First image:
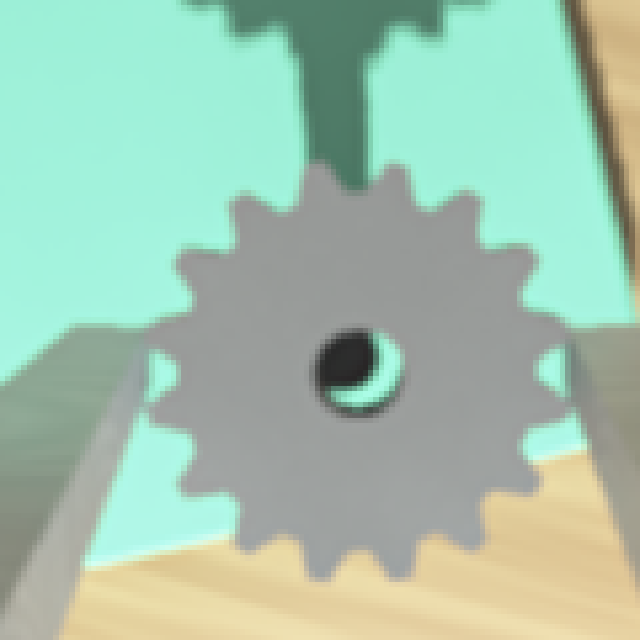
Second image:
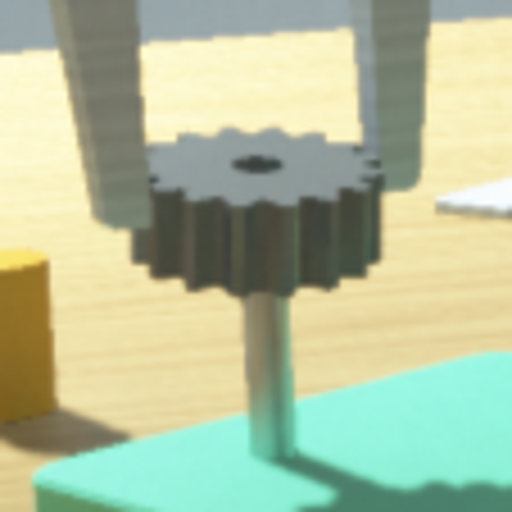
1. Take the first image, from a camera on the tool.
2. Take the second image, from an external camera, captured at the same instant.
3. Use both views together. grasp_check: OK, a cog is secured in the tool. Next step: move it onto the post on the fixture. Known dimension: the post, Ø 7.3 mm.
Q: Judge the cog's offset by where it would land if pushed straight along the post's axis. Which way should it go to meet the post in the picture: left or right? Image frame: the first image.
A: Left
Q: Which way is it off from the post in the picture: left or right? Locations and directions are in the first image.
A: Right
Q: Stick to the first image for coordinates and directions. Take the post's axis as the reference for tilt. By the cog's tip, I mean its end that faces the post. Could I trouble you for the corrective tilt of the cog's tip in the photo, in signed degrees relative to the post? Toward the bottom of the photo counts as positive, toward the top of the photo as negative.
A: -10°
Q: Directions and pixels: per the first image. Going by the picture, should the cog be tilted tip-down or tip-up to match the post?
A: tip-up
